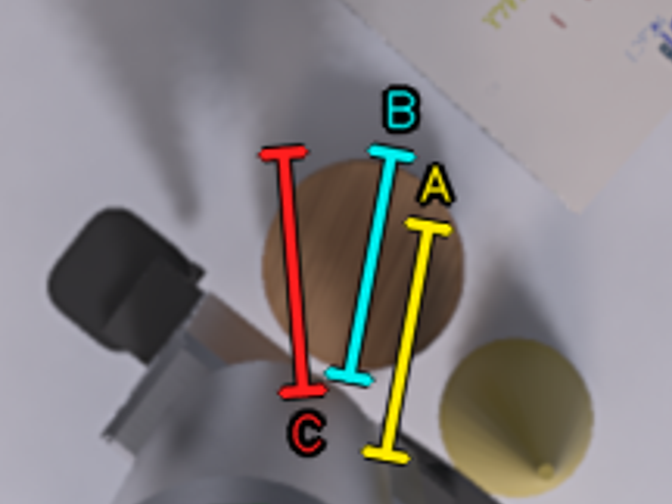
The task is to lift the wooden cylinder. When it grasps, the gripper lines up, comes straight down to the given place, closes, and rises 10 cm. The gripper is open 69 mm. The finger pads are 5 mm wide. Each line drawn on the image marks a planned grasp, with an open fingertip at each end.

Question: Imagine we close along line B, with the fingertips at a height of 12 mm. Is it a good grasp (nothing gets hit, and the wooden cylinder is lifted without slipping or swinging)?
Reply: Yes.
